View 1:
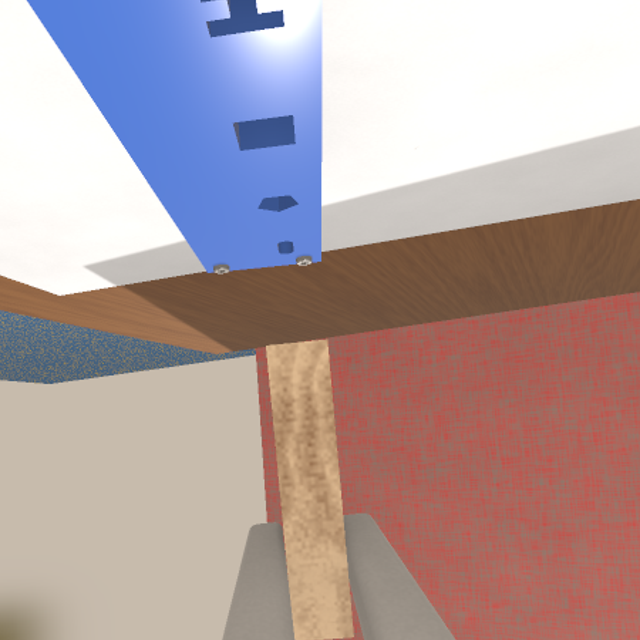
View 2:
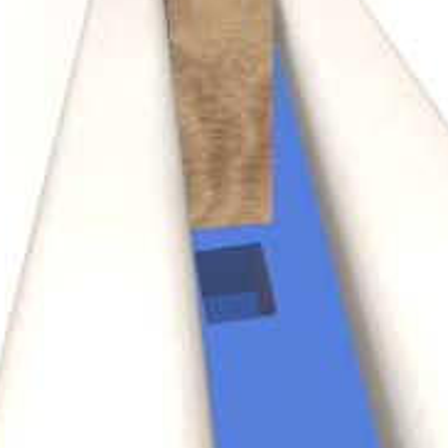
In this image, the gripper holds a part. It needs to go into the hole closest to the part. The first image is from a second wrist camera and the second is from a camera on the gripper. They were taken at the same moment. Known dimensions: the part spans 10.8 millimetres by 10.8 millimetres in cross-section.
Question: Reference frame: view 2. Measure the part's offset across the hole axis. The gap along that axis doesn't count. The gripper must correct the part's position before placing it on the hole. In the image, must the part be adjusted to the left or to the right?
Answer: To the right

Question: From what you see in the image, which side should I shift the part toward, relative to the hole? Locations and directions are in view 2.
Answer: The right

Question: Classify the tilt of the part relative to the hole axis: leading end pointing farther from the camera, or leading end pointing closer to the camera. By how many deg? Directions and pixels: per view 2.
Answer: closer, 7.5 degrees

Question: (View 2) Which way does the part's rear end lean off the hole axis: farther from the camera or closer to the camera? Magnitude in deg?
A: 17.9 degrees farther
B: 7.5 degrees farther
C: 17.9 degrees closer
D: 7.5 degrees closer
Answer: B

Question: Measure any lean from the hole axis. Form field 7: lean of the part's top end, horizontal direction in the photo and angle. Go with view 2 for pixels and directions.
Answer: Left, 3.2°

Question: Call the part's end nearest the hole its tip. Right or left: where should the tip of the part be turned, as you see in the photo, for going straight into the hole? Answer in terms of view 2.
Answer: left

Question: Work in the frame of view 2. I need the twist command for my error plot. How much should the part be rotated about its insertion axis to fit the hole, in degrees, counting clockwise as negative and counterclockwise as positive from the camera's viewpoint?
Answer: 4.2°

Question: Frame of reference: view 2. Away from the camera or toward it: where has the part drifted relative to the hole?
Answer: Toward it

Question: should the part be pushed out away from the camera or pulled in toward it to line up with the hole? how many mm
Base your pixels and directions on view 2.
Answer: pushed out away from the camera, 1.3 mm
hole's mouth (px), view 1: (265, 133)
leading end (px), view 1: (295, 343)
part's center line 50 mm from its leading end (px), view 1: (319, 607)
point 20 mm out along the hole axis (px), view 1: (272, 236)
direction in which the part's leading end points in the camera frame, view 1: [-0.10, -0.99, -0.07]
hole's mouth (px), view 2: (234, 282)
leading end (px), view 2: (223, 186)
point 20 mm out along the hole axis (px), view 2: (238, 236)
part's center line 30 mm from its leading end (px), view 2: (217, 47)
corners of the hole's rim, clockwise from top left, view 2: (193, 251), (260, 241), (277, 314), (207, 325)
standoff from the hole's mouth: 40.5 mm
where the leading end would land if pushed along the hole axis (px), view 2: (217, 288)
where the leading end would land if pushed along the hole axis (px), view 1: (280, 130)
